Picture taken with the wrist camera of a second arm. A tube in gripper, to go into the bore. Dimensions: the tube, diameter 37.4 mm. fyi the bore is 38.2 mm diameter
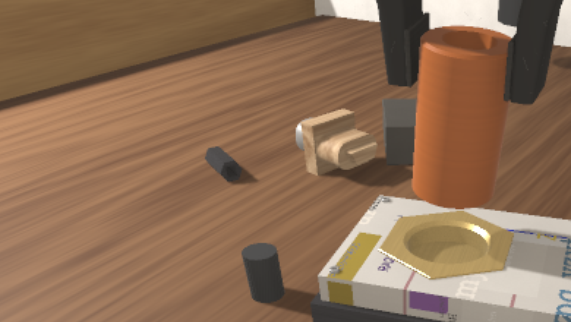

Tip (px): (453, 187)
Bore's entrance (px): (447, 240)
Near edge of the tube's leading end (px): (451, 208)
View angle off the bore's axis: 62°
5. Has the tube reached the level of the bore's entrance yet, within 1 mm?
No
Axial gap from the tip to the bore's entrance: 23.1 mm
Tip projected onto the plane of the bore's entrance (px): (450, 234)
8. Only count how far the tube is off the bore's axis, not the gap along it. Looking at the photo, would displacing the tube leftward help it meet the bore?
Yes
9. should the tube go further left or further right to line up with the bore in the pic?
further left
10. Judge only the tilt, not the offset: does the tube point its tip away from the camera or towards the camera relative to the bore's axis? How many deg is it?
4° away
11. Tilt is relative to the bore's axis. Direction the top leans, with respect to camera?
Toward the camera.
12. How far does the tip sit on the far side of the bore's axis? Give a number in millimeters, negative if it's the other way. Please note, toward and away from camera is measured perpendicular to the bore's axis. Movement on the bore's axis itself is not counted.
+6.5
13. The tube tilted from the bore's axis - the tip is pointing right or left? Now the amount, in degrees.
3° left
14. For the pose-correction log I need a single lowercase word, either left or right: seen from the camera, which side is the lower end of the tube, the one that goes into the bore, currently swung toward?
left
